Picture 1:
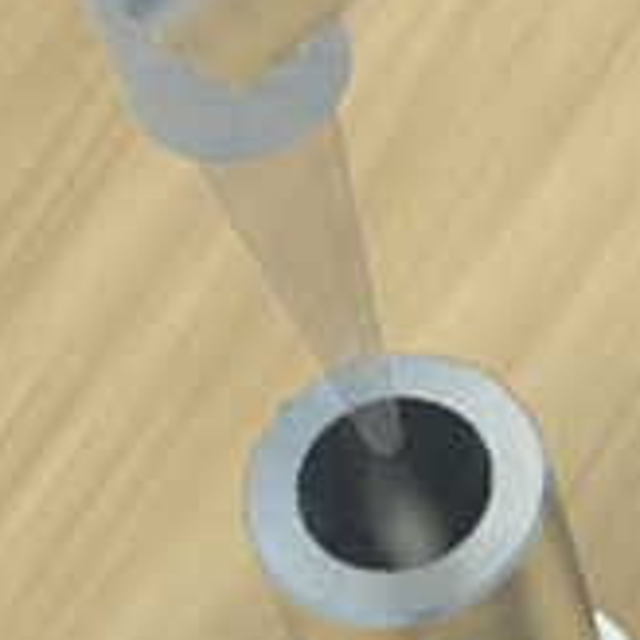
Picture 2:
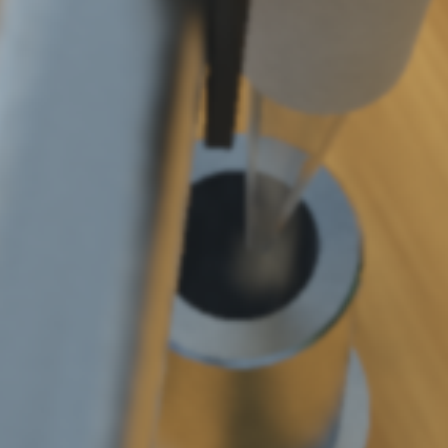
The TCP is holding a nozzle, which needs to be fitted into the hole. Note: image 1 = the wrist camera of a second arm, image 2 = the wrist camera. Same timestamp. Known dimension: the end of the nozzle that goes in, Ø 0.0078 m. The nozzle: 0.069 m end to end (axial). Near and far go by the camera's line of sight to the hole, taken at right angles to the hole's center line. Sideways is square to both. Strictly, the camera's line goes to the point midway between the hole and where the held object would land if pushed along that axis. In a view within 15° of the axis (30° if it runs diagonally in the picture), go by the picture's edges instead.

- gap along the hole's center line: 1.9 mm
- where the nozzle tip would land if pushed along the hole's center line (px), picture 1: (392, 460)
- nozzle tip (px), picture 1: (386, 442)
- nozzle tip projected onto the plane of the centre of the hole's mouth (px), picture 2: (257, 253)
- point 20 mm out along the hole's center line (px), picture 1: (322, 281)

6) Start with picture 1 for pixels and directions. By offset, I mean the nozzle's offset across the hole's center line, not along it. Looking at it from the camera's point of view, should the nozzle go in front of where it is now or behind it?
front
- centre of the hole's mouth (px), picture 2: (238, 244)
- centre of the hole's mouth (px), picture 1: (395, 483)
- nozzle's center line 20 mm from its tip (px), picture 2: (296, 109)
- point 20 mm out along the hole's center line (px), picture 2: (245, 111)

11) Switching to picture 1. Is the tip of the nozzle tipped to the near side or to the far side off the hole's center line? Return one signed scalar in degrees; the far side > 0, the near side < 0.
-5

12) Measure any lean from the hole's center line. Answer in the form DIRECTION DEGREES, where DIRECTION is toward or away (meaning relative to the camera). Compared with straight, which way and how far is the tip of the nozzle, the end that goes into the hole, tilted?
toward 5
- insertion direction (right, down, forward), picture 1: [0.03, 0.45, 0.89]
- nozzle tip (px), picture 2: (258, 242)
